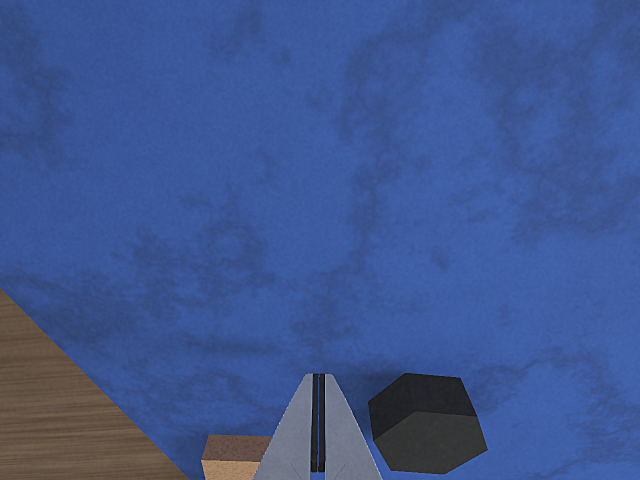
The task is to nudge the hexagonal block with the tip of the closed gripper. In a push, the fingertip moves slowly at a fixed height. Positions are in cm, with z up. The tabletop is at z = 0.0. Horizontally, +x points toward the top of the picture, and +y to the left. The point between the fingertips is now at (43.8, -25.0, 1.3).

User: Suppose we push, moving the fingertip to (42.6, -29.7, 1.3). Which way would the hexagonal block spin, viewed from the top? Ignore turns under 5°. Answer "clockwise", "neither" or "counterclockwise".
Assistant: clockwise
